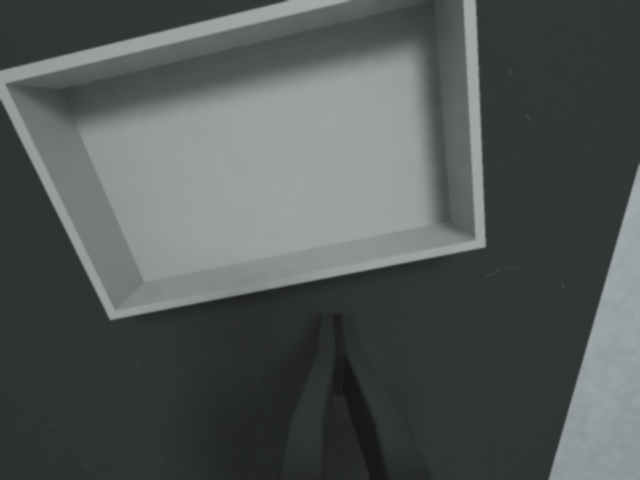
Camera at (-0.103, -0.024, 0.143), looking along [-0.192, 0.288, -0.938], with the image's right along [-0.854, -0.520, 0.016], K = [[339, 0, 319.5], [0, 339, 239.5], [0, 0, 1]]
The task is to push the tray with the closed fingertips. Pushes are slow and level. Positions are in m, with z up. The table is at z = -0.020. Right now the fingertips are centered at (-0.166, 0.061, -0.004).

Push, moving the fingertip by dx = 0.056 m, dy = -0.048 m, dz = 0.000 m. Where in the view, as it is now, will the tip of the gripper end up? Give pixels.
(287, 200)

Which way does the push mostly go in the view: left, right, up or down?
up

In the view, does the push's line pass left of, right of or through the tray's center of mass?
Through it

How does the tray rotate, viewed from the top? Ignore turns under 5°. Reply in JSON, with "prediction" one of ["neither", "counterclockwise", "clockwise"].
{"prediction": "neither"}
